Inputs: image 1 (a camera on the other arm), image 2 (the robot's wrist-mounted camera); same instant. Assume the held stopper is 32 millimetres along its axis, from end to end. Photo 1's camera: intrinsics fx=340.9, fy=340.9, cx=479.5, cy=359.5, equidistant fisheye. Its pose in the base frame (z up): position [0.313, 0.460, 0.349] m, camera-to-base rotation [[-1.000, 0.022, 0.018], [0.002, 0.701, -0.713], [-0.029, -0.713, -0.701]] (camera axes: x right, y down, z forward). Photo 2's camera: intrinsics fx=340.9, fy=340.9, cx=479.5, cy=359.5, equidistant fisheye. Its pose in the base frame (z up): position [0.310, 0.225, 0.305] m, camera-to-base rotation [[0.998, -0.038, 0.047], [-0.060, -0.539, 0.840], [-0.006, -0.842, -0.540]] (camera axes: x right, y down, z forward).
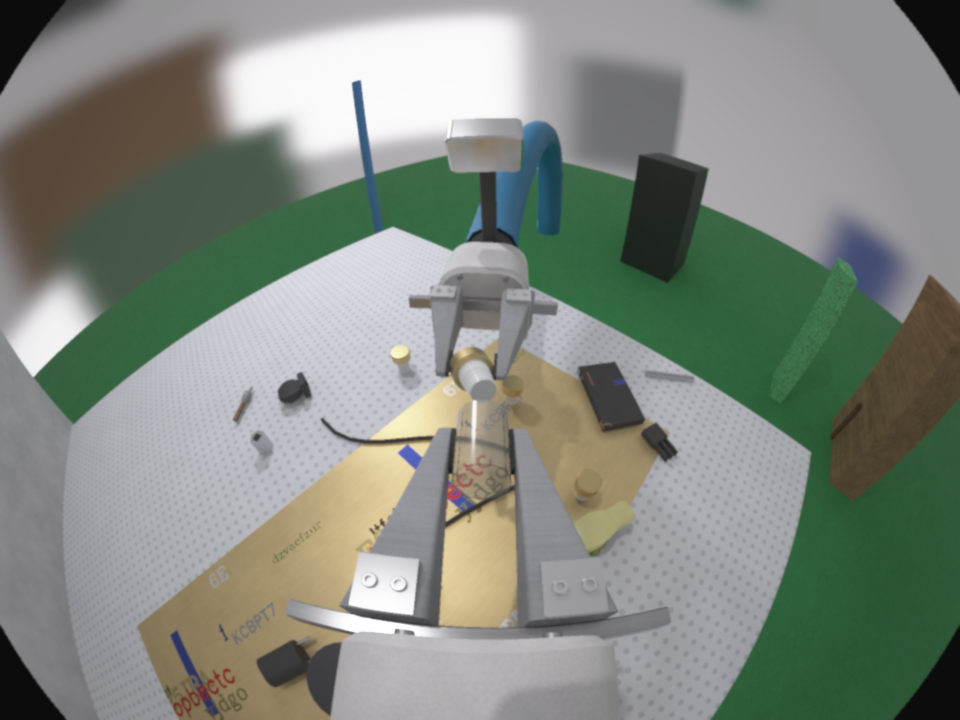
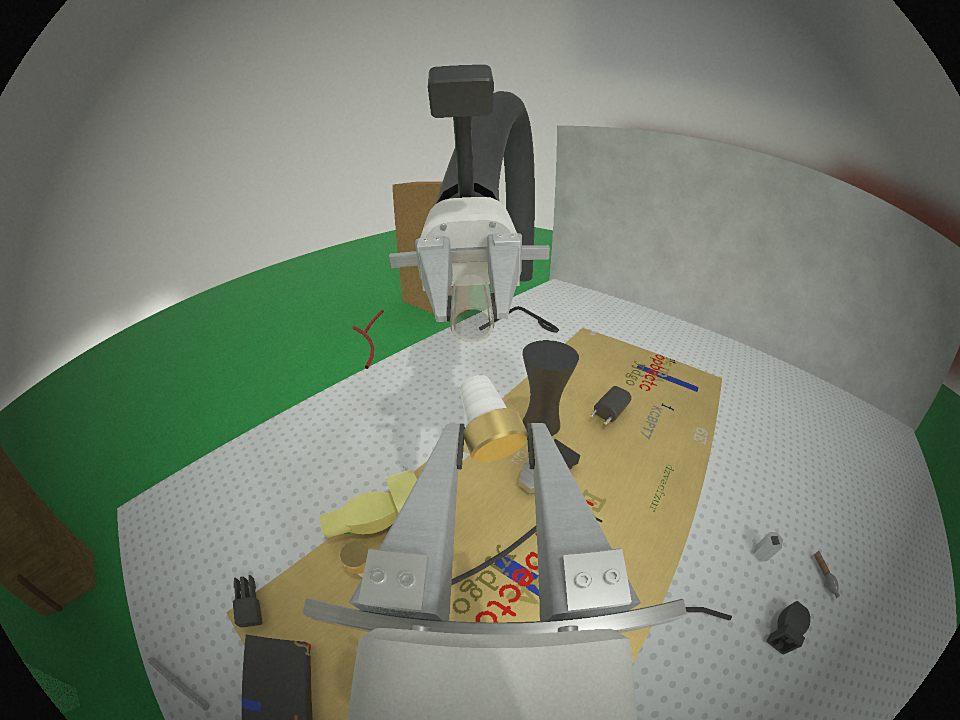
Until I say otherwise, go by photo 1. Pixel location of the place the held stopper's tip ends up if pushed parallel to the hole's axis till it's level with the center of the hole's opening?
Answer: (482, 435)

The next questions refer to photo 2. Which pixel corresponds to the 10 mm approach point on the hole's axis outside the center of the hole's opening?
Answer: (472, 337)

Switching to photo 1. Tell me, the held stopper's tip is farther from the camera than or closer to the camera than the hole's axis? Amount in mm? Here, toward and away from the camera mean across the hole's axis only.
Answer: 12 mm farther

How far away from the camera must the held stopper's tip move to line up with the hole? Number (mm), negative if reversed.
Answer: -12

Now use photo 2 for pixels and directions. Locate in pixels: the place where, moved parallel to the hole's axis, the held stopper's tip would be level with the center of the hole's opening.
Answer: (473, 344)

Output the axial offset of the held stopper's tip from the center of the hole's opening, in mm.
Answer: 30

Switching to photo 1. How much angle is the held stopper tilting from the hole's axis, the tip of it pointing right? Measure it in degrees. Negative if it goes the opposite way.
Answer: 16

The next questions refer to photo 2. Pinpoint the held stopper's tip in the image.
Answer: (474, 385)

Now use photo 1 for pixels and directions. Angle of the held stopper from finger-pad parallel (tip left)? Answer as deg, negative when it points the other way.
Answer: -20

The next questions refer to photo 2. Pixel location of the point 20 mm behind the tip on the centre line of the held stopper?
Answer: (490, 423)

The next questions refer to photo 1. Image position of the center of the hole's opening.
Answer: (482, 417)

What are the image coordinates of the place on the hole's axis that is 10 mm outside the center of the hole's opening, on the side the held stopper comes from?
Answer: (483, 401)

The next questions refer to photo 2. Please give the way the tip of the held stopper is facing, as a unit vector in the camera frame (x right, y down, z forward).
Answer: [-0.33, -0.74, 0.59]

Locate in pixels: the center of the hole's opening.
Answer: (472, 325)

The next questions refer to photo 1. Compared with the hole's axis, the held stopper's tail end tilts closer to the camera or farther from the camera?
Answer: farther

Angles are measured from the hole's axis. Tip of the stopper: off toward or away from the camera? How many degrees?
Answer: Toward, 12°

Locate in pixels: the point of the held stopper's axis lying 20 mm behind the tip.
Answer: (474, 374)

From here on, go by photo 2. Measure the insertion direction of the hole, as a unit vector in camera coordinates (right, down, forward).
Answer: [-0.04, -0.65, 0.76]

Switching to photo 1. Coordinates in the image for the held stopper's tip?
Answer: (483, 391)
